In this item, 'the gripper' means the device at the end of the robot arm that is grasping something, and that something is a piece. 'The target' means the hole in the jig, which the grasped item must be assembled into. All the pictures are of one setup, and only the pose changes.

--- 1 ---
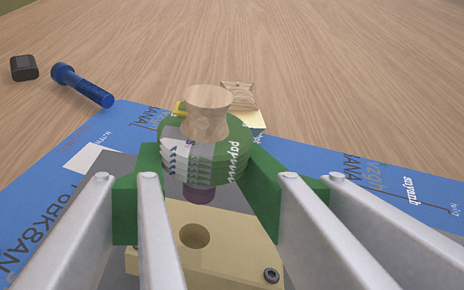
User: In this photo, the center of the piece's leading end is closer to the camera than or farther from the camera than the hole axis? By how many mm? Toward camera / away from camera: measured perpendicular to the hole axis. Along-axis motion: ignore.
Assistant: 0.0 mm
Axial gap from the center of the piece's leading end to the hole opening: 27.8 mm

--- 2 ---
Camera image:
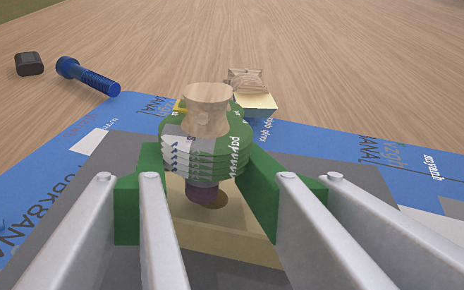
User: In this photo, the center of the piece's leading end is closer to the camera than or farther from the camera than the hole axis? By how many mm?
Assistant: 3.8 mm closer
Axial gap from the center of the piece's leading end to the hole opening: 4.6 mm

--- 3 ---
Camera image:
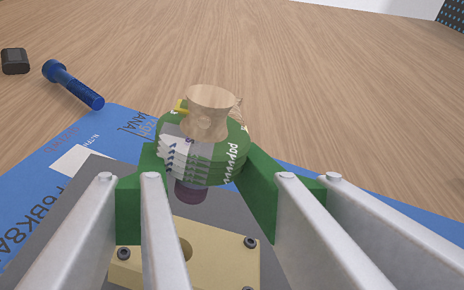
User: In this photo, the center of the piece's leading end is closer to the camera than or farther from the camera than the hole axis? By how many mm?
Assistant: 0.0 mm
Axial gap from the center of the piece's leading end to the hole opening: 38.4 mm

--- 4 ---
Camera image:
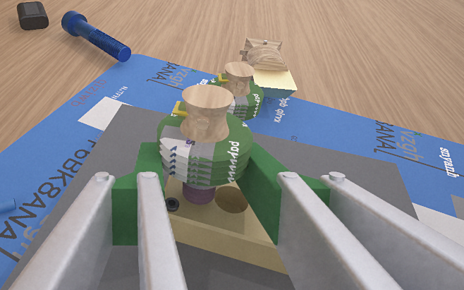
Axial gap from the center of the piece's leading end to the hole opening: 1.0 mm

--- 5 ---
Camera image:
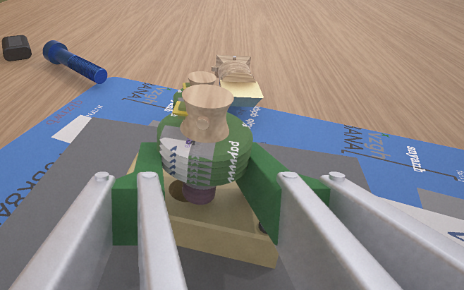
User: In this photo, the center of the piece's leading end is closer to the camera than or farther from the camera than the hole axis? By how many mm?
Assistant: 1.5 mm closer
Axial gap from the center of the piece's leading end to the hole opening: 0.2 mm

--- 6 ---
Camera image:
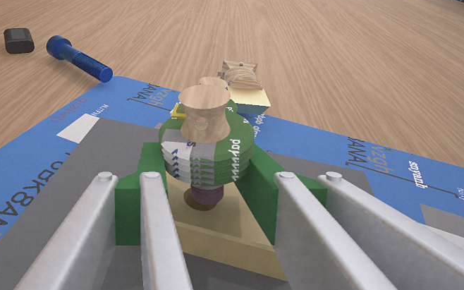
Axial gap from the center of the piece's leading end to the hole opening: 3.2 mm

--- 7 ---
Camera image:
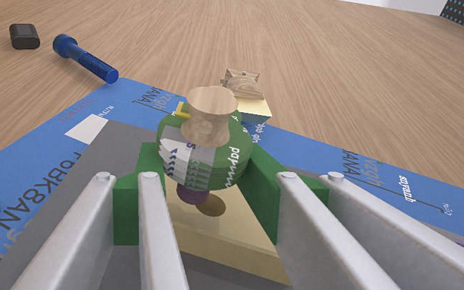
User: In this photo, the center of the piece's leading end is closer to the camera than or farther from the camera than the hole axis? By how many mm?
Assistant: 7.9 mm closer
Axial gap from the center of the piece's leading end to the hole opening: 10.7 mm

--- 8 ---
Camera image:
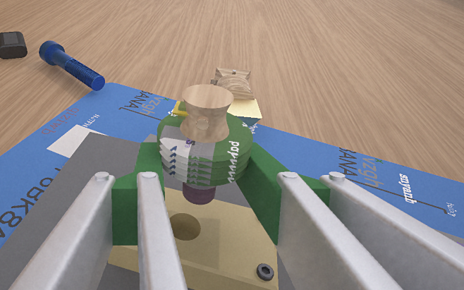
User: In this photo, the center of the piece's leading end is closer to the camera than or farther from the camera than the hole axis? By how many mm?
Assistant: 7.6 mm farther
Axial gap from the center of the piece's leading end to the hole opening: 14.5 mm
